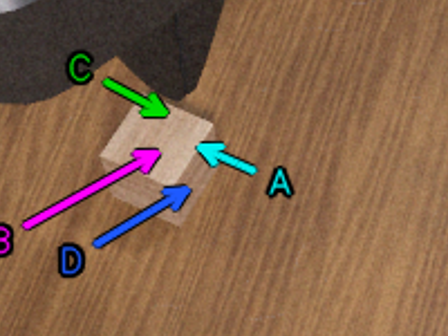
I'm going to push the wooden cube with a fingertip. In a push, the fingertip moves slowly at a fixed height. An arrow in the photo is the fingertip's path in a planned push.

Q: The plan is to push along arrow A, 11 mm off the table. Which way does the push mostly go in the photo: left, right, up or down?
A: left

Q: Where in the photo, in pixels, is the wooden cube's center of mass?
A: (161, 160)

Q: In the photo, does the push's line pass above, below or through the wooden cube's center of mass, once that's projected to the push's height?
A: Above it

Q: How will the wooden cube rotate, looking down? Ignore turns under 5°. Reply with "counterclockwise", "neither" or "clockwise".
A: counterclockwise
